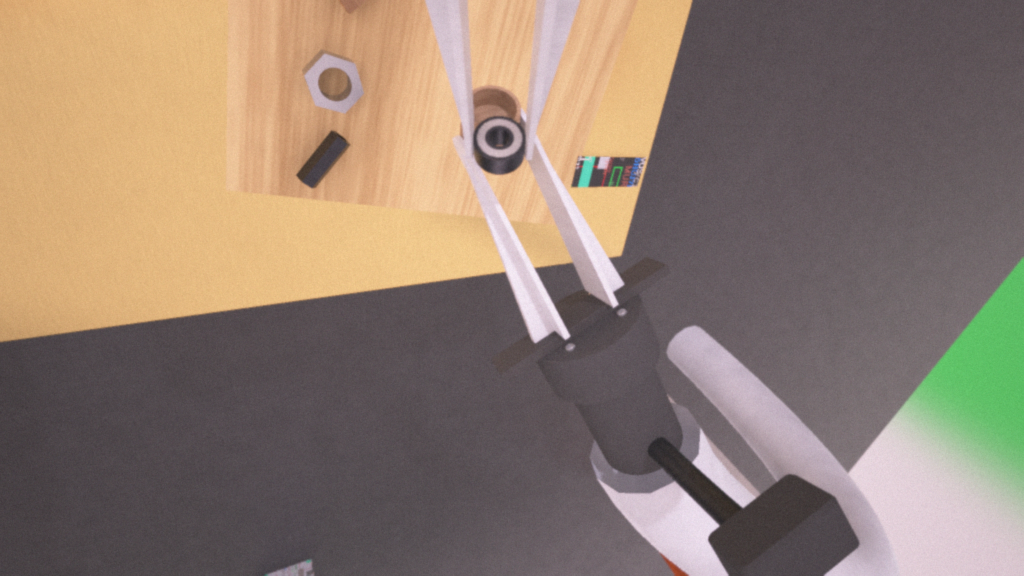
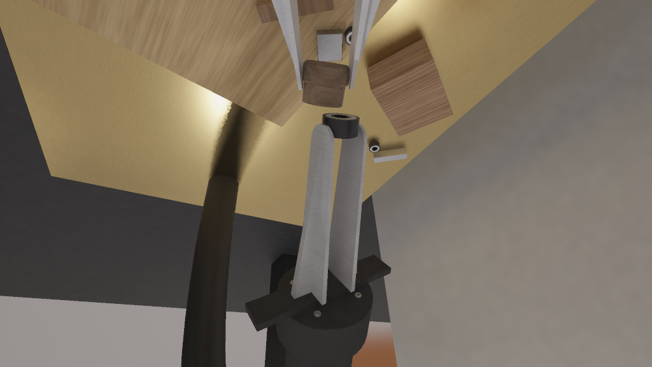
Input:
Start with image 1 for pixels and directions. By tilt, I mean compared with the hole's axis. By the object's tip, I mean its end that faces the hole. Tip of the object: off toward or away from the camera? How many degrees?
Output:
Away, 3°
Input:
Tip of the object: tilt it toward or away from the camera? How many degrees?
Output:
Toward, 3°
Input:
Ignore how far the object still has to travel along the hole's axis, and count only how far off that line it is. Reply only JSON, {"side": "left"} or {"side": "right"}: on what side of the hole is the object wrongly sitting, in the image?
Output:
{"side": "right"}
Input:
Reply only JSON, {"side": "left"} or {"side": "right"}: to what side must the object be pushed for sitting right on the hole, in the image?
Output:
{"side": "left"}
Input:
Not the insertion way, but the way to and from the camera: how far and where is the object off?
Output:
25 mm too close to the camera
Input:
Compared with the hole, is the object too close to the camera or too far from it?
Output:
Too close
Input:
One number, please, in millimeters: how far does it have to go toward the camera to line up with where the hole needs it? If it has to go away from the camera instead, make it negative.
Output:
-25 mm
